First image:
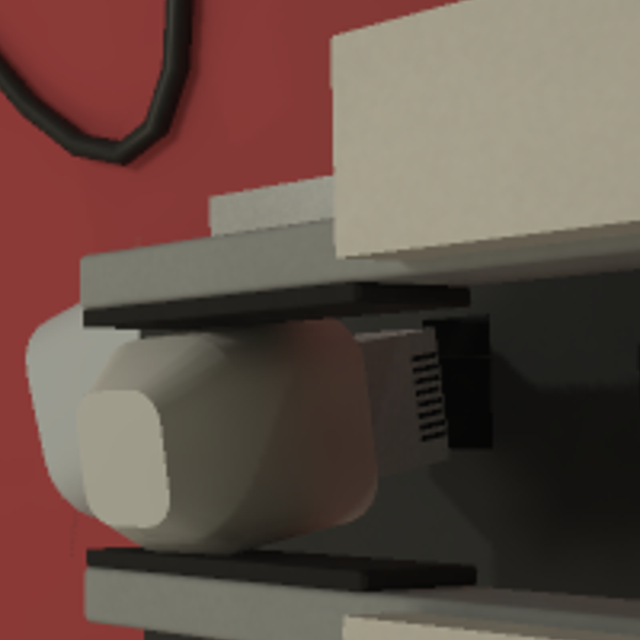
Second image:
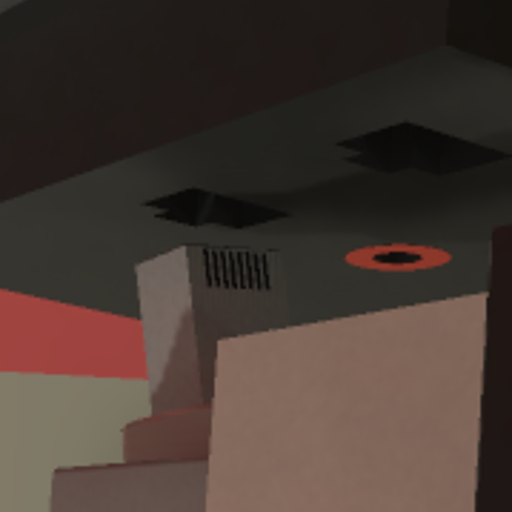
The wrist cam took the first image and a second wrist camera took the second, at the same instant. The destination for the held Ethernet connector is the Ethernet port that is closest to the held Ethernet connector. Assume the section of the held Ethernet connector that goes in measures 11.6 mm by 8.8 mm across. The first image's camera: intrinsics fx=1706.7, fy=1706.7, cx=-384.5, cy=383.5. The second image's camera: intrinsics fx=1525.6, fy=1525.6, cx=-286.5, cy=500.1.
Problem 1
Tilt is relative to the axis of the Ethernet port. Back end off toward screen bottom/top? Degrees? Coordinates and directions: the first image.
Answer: Toward screen bottom, 8°
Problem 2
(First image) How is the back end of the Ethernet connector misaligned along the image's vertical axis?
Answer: Tilted down
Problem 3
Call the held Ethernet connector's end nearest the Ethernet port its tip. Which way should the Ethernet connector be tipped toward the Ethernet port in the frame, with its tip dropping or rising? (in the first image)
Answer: dropping
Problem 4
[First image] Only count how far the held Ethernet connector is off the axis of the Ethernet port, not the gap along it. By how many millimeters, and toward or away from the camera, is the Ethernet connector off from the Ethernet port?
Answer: 2 mm away from the camera.
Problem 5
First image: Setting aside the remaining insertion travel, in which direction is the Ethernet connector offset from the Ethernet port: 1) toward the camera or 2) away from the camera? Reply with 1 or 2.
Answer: 2
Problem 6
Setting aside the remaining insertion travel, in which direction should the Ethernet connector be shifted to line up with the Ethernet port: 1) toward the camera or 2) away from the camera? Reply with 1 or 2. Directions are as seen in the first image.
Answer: 1
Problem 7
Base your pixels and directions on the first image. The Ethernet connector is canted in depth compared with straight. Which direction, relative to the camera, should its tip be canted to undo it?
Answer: Toward the camera
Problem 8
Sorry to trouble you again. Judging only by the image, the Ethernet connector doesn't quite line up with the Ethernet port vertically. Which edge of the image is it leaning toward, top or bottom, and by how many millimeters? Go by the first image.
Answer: Bottom, 1 mm
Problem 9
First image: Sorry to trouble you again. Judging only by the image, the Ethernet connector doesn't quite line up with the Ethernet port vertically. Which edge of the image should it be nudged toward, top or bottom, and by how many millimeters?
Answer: Top, 1 mm
